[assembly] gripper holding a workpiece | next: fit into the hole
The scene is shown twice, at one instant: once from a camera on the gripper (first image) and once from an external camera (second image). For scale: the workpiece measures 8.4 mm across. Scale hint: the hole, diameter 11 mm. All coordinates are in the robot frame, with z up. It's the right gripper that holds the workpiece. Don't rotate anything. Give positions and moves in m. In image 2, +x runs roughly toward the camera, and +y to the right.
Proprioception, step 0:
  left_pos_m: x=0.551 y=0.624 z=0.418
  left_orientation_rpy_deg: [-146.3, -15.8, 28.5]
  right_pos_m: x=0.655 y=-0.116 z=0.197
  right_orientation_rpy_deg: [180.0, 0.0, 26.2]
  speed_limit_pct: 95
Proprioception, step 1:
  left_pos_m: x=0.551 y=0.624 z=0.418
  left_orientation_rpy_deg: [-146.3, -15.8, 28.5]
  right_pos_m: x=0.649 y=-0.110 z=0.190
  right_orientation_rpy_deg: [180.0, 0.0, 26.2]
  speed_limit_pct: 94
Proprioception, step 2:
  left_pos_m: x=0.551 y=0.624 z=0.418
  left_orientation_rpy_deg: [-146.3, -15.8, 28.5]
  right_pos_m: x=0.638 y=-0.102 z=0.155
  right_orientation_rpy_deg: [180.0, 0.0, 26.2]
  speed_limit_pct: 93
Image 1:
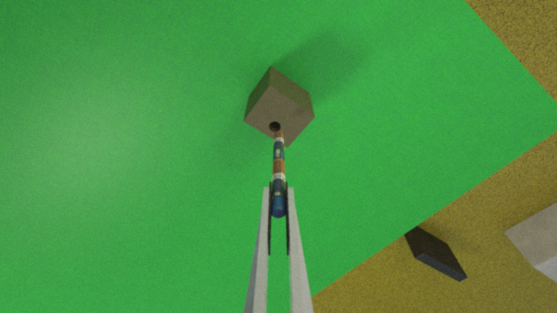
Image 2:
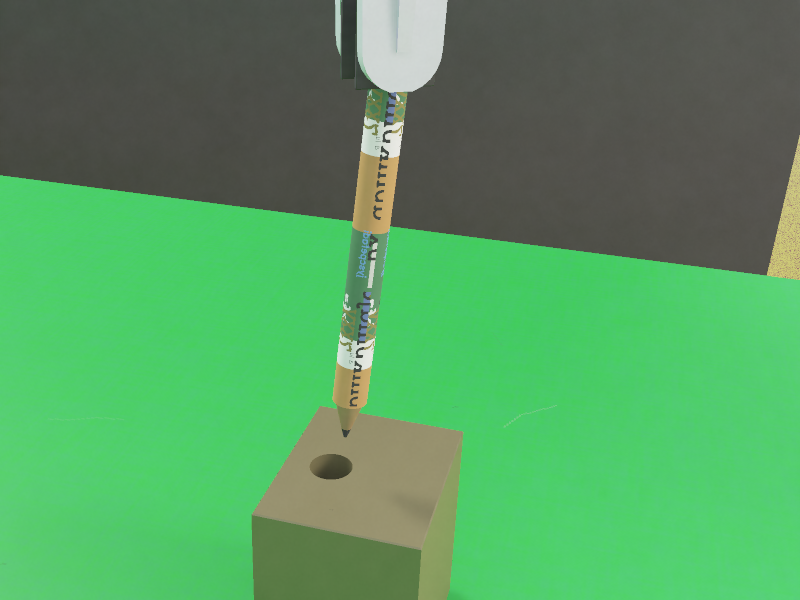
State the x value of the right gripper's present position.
0.638 m
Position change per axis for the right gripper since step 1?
x=-0.011 y=0.008 z=-0.035
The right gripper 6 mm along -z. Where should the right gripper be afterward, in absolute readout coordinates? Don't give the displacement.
x=0.638 y=-0.102 z=0.149
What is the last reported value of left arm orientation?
[-146.3, -15.8, 28.5]
